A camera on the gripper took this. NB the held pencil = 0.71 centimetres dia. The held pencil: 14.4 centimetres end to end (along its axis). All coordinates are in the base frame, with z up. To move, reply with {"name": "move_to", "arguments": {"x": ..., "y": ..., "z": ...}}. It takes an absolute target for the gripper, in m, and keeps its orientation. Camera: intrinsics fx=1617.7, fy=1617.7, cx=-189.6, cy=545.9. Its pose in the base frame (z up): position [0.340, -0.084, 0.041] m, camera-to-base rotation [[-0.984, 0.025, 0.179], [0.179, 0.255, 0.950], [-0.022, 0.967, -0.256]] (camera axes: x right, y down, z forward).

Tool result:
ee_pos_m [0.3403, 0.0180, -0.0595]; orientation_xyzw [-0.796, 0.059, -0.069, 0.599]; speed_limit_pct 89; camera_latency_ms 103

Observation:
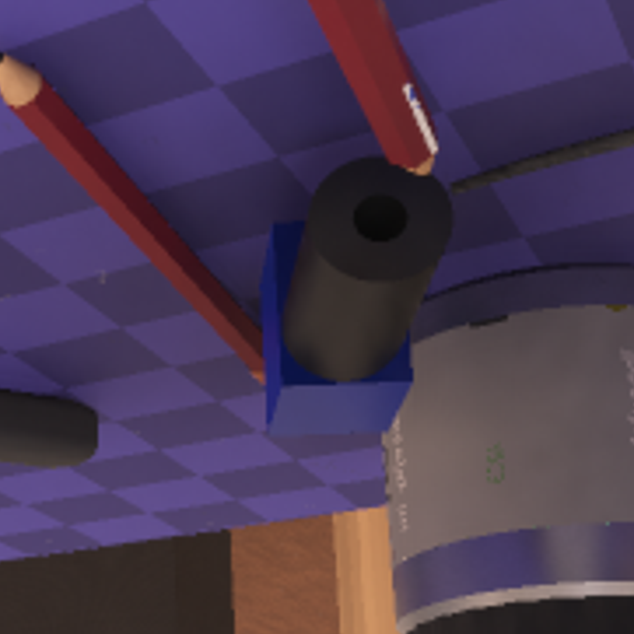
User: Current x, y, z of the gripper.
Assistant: [0.3403, 0.0180, -0.0595]
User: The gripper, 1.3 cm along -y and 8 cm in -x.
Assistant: {"name": "move_to", "arguments": {"x": 0.2603, "y": 0.0050, "z": -0.0595}}
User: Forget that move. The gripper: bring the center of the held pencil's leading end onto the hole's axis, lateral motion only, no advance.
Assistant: {"name": "move_to", "arguments": {"x": 0.3446, "y": 0.0180, "z": -0.0592}}
